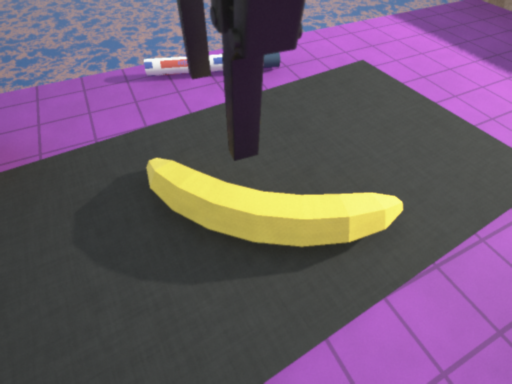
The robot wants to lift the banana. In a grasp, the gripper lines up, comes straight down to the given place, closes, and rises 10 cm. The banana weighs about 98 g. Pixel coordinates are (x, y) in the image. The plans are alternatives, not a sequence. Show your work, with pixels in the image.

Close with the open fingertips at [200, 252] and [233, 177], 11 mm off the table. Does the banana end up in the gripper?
Way in: clear.
The fingers overlap it by 18 mm from their tips.
Width at the pads: 34 mm
Once gripped, the pads press on it about 5° from head-on.
Weight: about 98 g
Center of mass: [262, 207], 26 mm horizontally from the middle of where it's gripped
The pads can hold that.
Answer: Yes

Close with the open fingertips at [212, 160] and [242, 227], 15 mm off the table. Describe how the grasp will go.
Way in: a finger hits the banana at [251, 212].
Answer: A finger hits the banana on the way in.

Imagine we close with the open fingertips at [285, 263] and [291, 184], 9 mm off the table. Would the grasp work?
Way in: clear.
The fingers overlap it by 20 mm from their tips.
Width at the pads: 34 mm
Once gripped, the pads press on it about 10° from head-on.
Weight: about 98 g
Center of mass: [262, 207], 20 mm horizontally from the middle of where it's gripped
The pads can hold that.
Answer: Yes

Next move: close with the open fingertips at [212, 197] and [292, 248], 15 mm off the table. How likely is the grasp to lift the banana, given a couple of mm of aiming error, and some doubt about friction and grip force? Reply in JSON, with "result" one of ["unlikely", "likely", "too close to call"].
Way in: a finger hits the banana at [214, 178].
Answer: {"result": "unlikely"}

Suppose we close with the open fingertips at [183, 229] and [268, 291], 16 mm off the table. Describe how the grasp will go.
Way in: clear.
Between the pads: nothing. They close 5 mm to the side of it.
Answer: The fingers miss it, and close on air.
